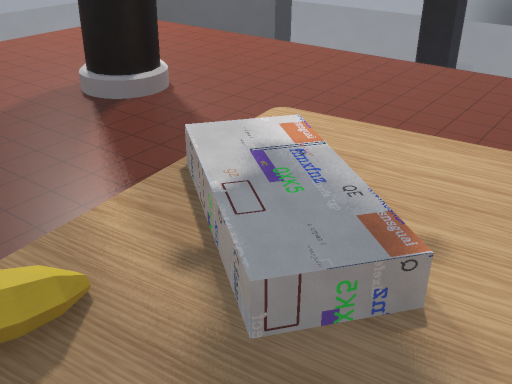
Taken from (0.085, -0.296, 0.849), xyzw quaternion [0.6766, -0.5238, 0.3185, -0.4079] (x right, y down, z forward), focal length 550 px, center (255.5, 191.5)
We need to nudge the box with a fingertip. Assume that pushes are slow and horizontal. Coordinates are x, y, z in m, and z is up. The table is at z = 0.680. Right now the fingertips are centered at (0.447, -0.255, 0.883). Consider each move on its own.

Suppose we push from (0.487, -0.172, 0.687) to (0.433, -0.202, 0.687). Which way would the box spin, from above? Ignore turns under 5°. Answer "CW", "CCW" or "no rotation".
no rotation

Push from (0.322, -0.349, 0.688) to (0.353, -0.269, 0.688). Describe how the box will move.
It slides, and turns clockwise by about 15° (seen from above).

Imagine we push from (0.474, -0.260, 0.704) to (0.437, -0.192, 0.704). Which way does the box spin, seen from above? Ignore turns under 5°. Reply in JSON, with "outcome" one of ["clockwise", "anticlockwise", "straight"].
{"outcome": "anticlockwise"}

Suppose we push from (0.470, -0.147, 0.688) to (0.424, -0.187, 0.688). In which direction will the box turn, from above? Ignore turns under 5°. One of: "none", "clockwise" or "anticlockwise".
none

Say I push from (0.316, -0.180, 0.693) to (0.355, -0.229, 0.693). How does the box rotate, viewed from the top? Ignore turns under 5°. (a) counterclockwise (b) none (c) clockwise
b
